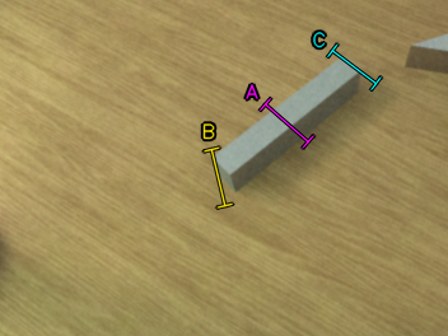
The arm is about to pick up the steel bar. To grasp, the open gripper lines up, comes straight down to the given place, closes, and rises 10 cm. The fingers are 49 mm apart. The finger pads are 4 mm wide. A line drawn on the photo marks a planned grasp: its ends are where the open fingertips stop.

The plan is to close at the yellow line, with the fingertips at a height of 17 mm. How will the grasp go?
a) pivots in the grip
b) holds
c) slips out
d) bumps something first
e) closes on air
c
